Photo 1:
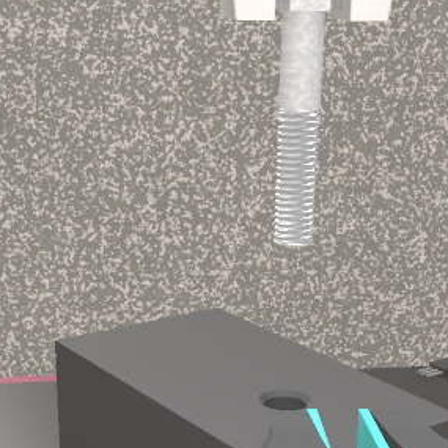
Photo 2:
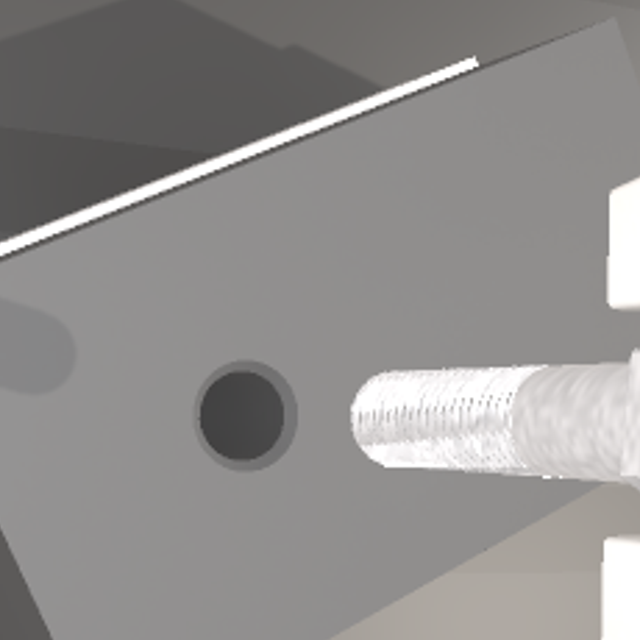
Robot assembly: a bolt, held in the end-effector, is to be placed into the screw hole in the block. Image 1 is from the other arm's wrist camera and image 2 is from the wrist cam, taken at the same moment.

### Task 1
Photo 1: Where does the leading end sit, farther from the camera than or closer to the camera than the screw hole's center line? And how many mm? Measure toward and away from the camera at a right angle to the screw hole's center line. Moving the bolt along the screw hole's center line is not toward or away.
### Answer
0 mm
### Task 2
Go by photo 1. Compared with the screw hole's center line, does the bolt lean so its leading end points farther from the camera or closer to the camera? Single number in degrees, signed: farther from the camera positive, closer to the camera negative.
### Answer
0
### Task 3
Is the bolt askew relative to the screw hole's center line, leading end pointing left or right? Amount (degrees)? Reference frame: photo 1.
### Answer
0°
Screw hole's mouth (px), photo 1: (285, 400)
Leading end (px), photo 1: (293, 242)
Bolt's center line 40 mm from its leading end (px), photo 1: (303, 26)
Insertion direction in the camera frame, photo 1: [-0.02, 0.92, 0.39]
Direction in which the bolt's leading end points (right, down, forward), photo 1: [-0.02, 0.92, 0.39]
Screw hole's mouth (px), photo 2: (246, 416)
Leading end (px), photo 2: (392, 418)
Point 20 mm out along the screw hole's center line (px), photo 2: (328, 417)
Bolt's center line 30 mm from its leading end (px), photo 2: (593, 422)
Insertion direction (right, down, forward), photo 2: [-0.51, -0.01, 0.86]
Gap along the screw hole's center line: 34 mm
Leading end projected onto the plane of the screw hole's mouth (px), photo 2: (242, 415)
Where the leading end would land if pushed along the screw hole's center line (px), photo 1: (285, 400)
